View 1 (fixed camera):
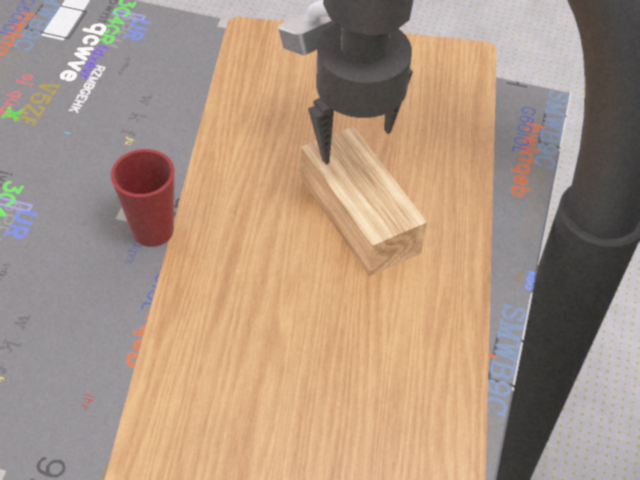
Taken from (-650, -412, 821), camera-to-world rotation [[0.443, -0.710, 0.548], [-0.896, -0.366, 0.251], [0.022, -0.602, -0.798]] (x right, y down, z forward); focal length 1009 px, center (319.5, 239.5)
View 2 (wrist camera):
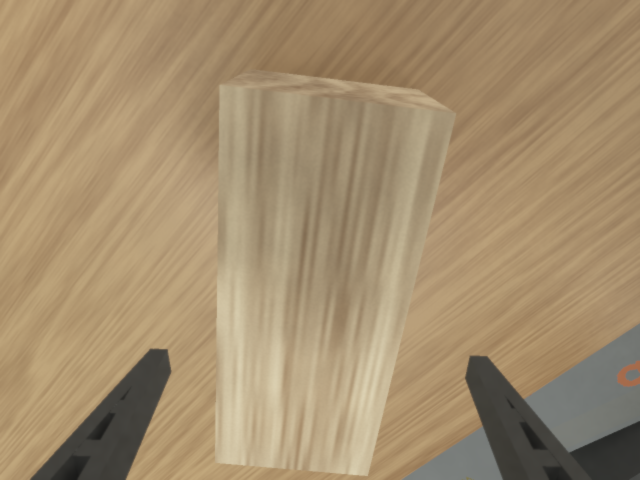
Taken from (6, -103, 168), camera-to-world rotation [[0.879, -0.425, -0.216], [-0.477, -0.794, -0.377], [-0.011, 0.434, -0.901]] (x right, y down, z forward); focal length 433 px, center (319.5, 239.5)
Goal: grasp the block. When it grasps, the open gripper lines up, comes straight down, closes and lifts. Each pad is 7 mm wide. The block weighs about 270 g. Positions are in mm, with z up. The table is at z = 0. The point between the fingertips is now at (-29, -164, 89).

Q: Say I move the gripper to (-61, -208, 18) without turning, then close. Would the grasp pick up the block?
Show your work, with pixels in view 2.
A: Open fingertips: (223, 347) and (383, 350)
Their height above the table: 18 mm
Way in: clear.
The fingers overlap it by 33 mm from their tips.
Width at the pads: 62 mm
Once gripped, the pads press on it about 5° from head-on.
Weight: about 270 g
Center of mass: (312, 283), 38 mm horizontally from the middle of where it's gripped
The pads can hold that.
Answer: Yes
